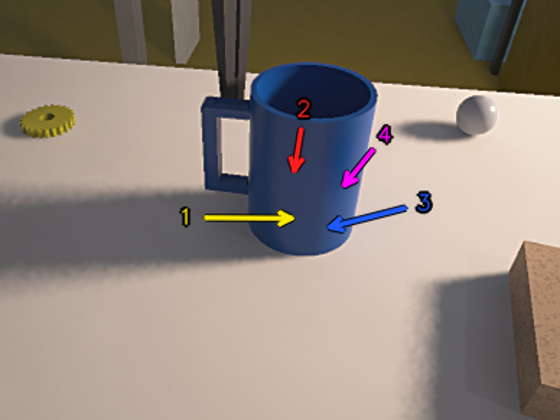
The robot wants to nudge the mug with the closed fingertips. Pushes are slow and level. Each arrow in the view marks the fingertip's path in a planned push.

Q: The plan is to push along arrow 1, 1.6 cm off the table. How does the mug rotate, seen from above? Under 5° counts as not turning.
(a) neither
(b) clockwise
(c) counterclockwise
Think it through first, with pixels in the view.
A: The push goes from (206, 217) to (291, 218).
In the view, it goes mostly right.
The center of mass is at (294, 166). Projected to the push's height, it's at (291, 198).
The push's line passes below the center of mass.
Pushing right, below the center of mass, turns it counterclockwise.
Answer: c
